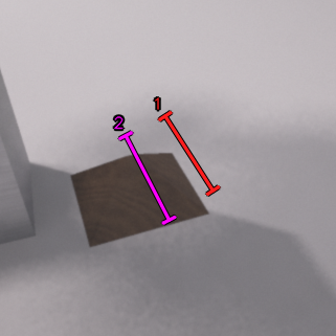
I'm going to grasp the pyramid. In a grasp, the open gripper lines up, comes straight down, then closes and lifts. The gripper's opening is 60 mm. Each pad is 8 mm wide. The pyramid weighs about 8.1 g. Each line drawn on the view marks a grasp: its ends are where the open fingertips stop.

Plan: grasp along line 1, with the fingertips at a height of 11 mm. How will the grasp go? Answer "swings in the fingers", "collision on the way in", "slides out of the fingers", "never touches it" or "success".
never touches it
